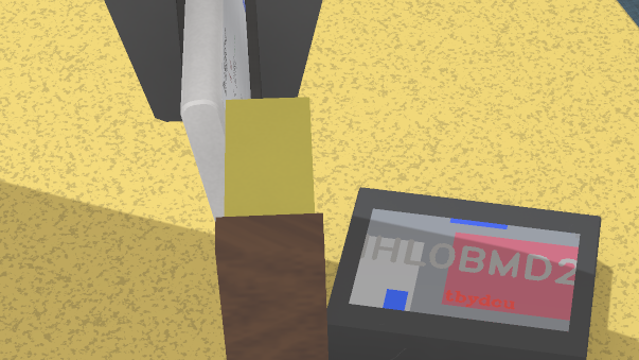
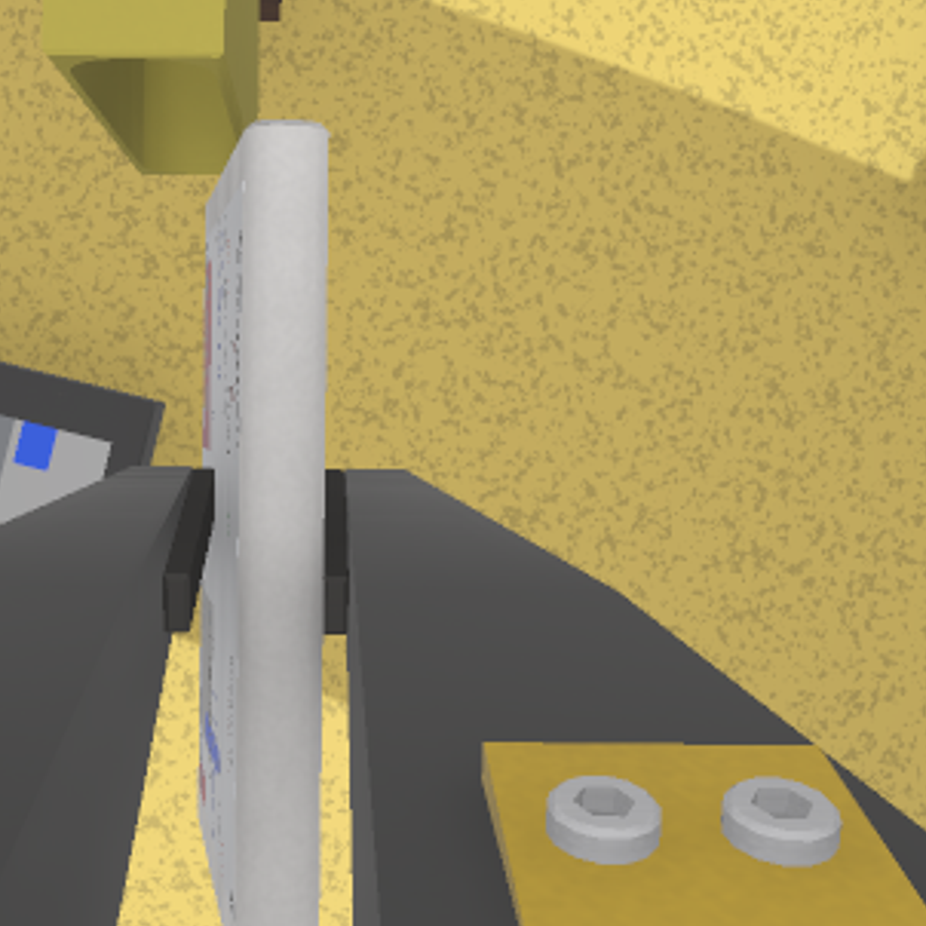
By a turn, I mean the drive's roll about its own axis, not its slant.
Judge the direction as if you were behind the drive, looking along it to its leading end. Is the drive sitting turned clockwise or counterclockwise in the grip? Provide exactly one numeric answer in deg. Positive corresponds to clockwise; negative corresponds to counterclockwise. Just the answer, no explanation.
+8.6
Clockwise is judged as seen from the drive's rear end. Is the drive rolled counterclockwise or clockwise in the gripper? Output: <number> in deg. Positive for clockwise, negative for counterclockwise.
+8.6
